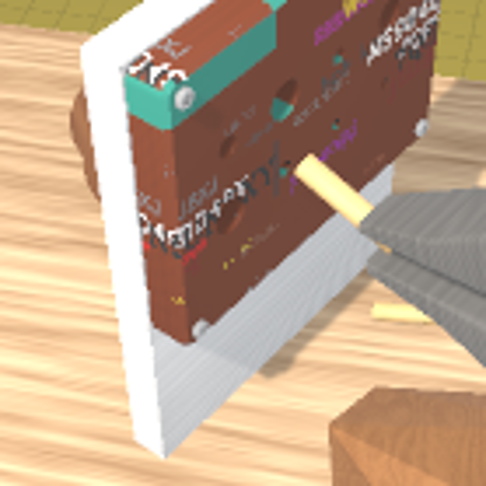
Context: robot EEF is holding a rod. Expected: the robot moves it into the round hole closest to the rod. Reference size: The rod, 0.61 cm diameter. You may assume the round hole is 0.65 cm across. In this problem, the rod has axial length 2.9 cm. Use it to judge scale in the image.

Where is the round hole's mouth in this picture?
[228, 147]
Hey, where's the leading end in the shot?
[303, 164]
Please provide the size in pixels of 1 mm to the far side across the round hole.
2.1
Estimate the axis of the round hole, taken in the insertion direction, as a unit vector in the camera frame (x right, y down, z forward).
[-0.76, -0.48, 0.45]
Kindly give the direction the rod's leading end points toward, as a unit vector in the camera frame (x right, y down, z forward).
[-0.74, -0.66, 0.15]
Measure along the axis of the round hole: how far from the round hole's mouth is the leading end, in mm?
20.3 mm
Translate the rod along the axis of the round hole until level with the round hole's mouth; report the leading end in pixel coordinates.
[236, 130]
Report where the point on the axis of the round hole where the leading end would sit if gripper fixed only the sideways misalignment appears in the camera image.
[294, 181]
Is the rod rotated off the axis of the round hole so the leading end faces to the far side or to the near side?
Near side
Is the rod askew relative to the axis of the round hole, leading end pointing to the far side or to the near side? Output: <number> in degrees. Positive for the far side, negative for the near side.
-16
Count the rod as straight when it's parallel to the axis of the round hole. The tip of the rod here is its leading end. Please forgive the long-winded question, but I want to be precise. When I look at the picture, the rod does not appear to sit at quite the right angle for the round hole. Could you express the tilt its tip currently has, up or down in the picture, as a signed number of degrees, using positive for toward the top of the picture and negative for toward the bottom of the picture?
+13°
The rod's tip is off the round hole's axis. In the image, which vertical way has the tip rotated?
Up
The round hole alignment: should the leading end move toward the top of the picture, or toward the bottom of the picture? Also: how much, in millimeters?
4.4 mm down
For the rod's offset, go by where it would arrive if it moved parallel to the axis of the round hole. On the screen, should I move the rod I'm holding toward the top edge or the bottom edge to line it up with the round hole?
bottom
